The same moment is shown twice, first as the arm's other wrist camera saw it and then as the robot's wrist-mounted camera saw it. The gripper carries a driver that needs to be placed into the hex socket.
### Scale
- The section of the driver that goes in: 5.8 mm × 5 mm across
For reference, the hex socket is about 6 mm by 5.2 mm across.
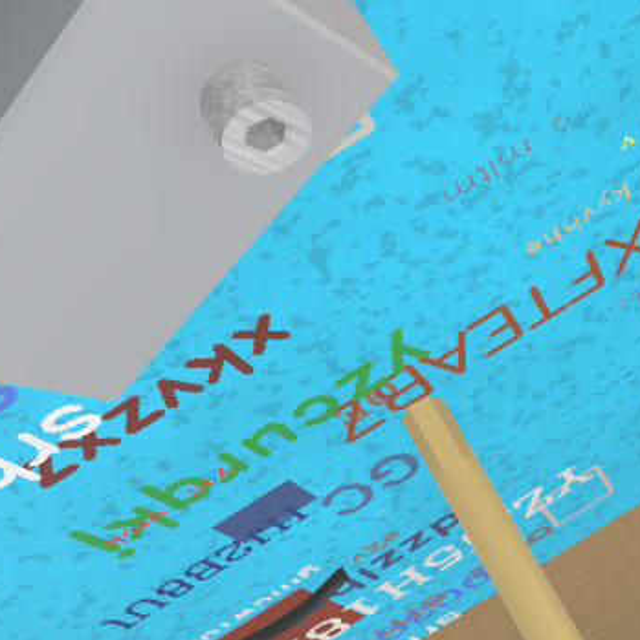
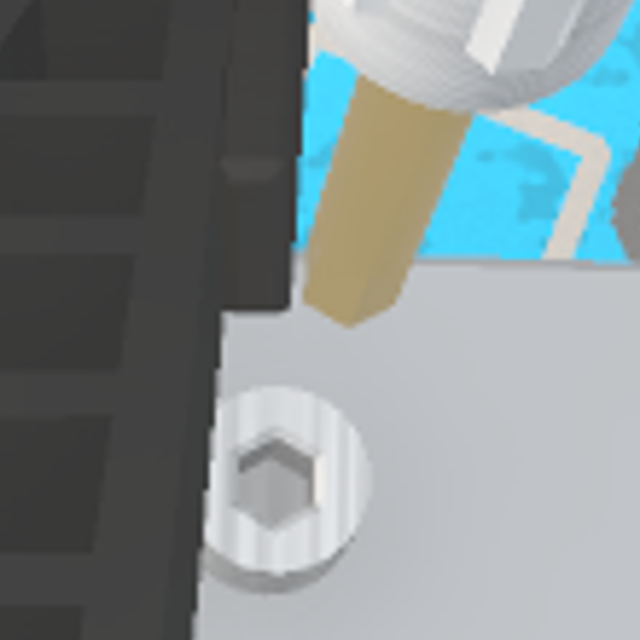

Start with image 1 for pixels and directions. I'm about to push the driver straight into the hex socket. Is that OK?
Yes. It's lined up and straight, so push it straight in.
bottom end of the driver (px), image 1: (421, 408)
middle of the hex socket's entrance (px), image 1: (267, 138)
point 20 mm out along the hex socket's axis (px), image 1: (326, 242)
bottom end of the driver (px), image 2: (348, 279)
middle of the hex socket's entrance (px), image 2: (276, 478)
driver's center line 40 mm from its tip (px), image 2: (440, 26)
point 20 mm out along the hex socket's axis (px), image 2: (302, 407)
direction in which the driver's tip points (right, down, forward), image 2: [-0.14, 0.43, 0.89]
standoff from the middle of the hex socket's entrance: 48.9 mm
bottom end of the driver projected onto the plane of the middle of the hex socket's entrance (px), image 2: (276, 478)
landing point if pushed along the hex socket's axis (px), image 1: (267, 138)
